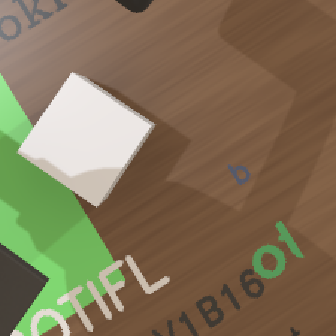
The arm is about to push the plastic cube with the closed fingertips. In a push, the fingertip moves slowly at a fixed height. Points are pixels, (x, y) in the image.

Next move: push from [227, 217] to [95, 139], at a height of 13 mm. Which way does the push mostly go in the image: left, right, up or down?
left

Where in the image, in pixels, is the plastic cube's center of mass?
[90, 137]

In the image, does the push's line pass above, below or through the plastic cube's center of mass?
Through it

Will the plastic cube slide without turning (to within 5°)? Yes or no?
Yes
